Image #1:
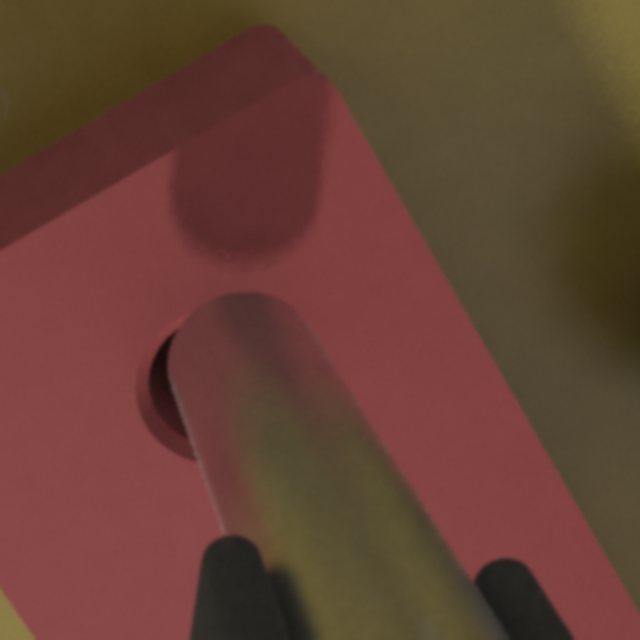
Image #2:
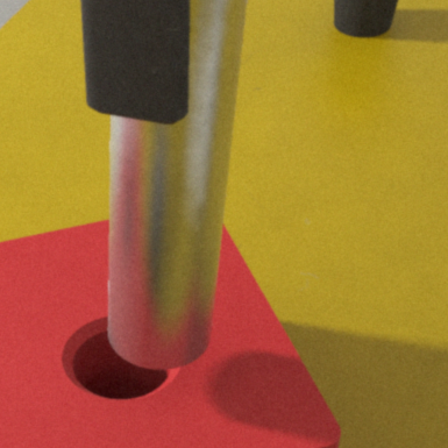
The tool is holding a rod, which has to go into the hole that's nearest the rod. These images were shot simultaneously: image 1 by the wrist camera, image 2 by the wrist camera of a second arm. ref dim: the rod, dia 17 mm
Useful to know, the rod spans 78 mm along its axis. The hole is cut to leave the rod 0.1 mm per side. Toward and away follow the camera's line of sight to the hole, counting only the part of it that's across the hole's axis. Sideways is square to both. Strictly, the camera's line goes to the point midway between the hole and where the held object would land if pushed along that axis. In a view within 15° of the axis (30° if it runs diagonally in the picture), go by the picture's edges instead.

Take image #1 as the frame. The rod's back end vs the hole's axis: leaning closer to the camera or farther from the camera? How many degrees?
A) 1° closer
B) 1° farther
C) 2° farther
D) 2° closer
D
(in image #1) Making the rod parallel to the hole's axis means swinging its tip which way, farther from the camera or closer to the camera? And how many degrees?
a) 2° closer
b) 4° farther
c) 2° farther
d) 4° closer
a
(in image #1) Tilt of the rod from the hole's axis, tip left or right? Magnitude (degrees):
1° left
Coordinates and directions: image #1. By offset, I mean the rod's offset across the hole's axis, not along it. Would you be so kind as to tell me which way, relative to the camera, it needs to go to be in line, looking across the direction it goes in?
Away from the camera
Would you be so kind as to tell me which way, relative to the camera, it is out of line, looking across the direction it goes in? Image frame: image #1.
Toward the camera
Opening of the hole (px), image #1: (222, 386)
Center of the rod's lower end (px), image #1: (243, 362)
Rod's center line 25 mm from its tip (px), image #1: (291, 462)
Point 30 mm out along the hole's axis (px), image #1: (271, 517)
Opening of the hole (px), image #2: (121, 356)
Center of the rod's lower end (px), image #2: (159, 332)
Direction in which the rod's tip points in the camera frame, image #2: [0.05, 0.68, 0.73]
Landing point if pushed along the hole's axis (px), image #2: (159, 366)
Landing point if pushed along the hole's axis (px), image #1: (231, 334)
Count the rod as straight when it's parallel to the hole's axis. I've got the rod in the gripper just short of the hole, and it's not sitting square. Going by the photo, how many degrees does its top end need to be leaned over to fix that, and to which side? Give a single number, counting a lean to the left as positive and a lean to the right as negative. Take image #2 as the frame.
2°
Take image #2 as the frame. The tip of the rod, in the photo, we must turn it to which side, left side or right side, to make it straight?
right
